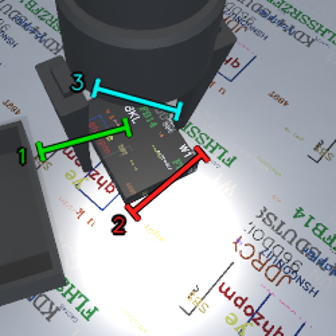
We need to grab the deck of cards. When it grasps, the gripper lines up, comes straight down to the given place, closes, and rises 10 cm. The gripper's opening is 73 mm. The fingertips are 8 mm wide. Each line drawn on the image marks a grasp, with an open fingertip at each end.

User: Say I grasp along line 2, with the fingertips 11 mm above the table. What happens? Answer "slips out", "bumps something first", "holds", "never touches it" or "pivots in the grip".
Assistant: slips out
